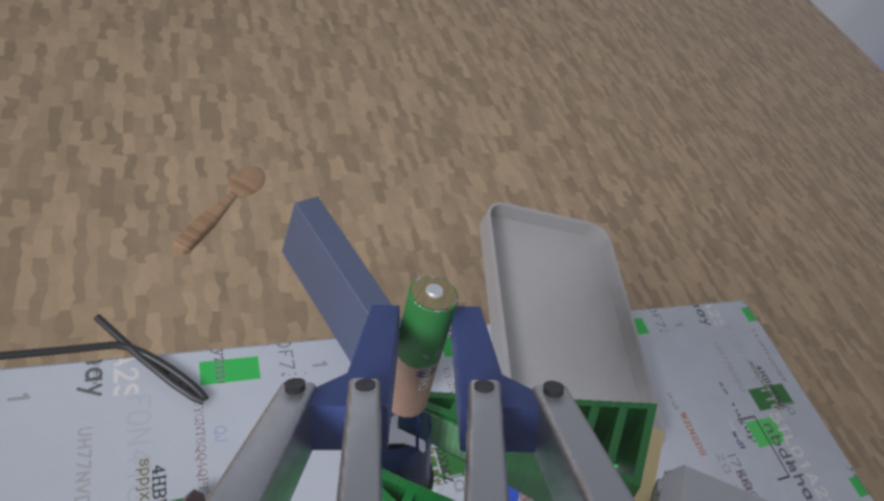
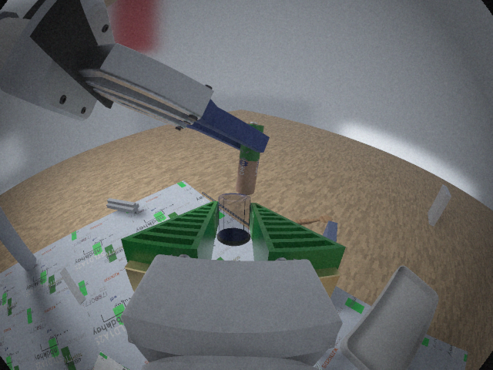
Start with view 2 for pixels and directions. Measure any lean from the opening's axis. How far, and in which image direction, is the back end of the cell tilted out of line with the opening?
4.6° to the right
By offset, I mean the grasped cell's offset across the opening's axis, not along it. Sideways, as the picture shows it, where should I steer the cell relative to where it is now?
Further left
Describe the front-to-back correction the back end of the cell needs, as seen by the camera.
Leaning away from the camera
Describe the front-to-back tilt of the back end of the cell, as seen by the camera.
Leaning toward the camera
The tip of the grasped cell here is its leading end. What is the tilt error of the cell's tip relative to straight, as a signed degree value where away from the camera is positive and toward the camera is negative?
+8.7°
